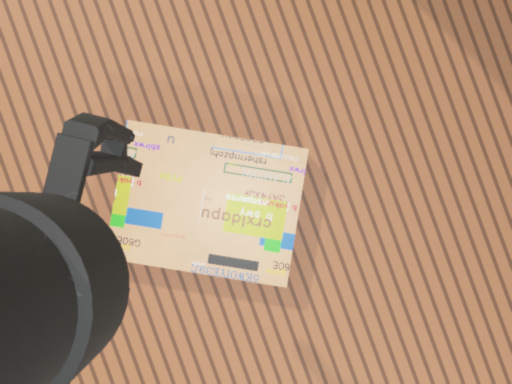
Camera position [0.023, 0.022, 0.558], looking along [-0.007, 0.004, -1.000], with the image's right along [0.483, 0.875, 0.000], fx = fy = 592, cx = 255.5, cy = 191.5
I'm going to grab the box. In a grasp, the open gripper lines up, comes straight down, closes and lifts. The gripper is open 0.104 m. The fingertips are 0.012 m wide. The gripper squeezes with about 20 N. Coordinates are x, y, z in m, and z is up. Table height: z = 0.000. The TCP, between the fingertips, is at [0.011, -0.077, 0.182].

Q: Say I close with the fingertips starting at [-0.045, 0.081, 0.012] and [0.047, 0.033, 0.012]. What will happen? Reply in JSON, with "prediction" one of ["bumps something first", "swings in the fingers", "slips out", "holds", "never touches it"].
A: {"prediction": "bumps something first"}
